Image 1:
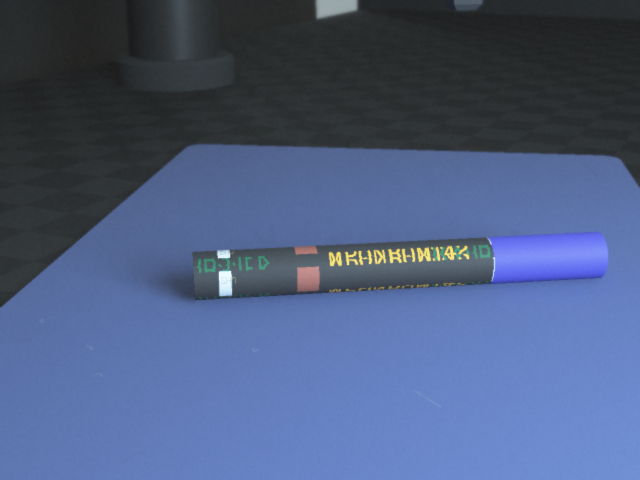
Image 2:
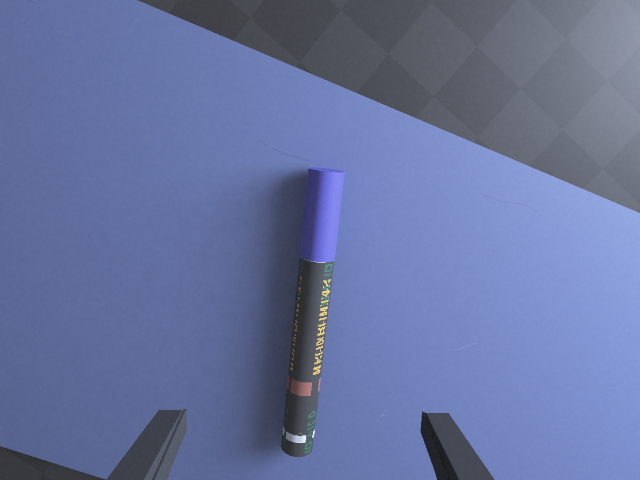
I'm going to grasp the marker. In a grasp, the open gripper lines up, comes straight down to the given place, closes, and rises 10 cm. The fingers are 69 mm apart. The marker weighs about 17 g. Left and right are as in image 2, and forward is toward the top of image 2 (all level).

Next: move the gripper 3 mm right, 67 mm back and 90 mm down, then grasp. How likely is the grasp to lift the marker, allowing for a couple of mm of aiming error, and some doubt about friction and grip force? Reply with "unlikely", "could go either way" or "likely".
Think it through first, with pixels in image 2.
Open fingertips: (246, 430) and (381, 432)
Their height above the table: 6 mm
Way in: clear.
The fingers overlap it by 10 mm from their tips.
Width at the pads: 15 mm
Once gripped, the pads press on it head-on.
Weight: about 17 g
Center of mass: (310, 317), 63 mm horizontally from the middle of where it's gripped
The pads can hold that.
Answer: likely

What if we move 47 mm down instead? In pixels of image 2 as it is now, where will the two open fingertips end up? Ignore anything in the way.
(217, 347) and (394, 349)

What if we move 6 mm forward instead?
(185, 402) and (422, 404)

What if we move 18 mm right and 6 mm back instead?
(249, 436) and (480, 438)

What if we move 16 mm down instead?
(199, 389) and (409, 391)

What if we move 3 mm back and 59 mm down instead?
(222, 341) and (389, 344)

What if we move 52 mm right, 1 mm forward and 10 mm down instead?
(361, 396) and (578, 399)

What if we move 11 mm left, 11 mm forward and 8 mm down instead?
(154, 372) and (380, 375)

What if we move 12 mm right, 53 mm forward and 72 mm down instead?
(251, 202) and (417, 206)
